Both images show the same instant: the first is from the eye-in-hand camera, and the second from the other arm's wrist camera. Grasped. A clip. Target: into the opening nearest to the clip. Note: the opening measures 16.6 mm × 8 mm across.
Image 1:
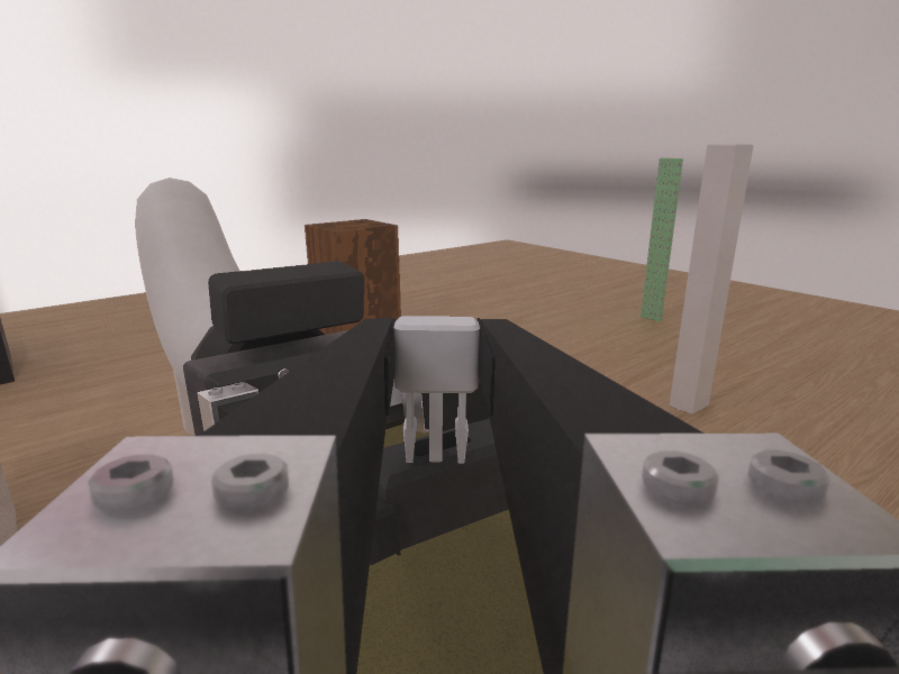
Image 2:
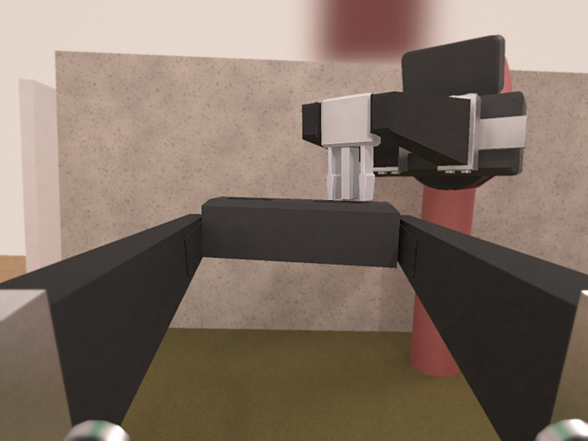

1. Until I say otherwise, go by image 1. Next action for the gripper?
Swing the clip's tail end 2° left, pivoting on its tip. Twist it 29° counterclockwise, as seen from its tail end. Shift the clip 1.0 mm right and 7.7 mm to the far side. Then slide it straight in.
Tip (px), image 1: (435, 455)
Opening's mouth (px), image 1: (439, 442)
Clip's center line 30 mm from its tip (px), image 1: (436, 343)
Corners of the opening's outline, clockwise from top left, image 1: (404, 444), (458, 429), (473, 441), (417, 457)
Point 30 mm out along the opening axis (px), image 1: (435, 336)
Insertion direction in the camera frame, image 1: [0.02, 0.95, 0.30]
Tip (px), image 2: (350, 199)
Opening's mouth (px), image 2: (337, 202)
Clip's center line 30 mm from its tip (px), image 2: (350, 114)
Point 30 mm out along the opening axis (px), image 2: (341, 113)
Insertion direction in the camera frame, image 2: [-0.02, 0.99, 0.14]
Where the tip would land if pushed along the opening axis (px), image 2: (350, 200)
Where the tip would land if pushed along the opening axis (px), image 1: (435, 457)

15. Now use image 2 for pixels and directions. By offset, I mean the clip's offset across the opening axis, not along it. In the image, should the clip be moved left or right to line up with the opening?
Left

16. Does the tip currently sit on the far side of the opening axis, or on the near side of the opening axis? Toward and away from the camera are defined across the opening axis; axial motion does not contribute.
Far side

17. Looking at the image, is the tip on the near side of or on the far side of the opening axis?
Far side
